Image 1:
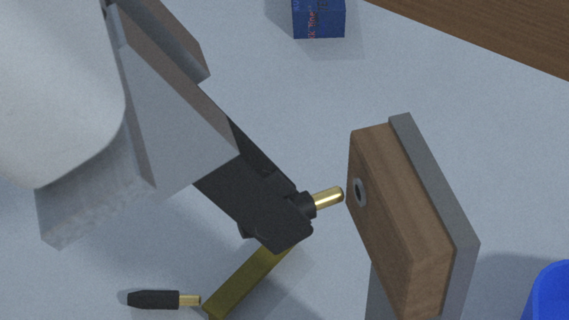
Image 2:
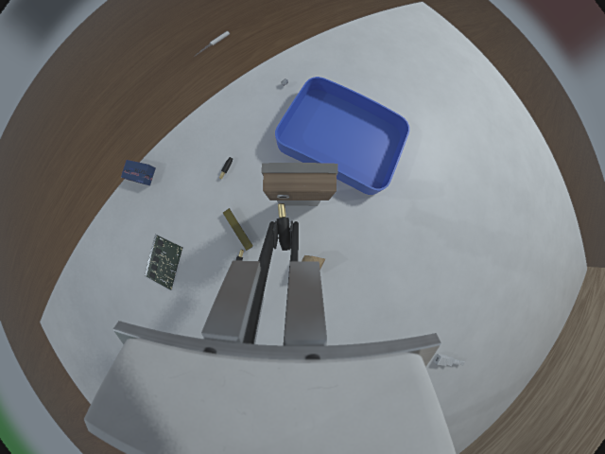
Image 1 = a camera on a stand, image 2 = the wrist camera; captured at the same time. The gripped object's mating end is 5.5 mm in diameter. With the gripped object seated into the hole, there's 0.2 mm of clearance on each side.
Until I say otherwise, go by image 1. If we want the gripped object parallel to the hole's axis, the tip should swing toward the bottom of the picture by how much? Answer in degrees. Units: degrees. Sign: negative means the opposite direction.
6
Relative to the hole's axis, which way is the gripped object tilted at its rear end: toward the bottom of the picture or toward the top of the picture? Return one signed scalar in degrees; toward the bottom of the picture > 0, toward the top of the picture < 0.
6
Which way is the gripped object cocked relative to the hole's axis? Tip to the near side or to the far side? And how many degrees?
far side, 3°
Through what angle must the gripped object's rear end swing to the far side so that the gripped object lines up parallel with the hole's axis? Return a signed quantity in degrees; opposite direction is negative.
3
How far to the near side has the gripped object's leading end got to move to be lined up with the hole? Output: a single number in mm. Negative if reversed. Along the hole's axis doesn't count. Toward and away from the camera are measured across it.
0.7
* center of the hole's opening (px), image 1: (358, 192)
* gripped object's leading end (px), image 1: (341, 192)
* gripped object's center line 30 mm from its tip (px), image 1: (255, 224)
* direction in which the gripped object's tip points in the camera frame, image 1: [0.92, -0.32, 0.24]
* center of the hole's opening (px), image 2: (283, 197)
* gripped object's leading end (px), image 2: (281, 203)
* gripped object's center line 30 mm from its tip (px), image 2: (285, 243)
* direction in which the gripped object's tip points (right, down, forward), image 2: [-0.11, -0.99, 0.03]
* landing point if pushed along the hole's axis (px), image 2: (281, 197)
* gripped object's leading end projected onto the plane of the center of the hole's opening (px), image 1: (356, 189)
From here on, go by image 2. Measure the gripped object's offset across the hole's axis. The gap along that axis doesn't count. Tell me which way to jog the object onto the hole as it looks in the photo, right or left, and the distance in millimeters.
Right, 1.4 millimeters
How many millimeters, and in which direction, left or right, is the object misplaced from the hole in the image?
1.4 mm, left
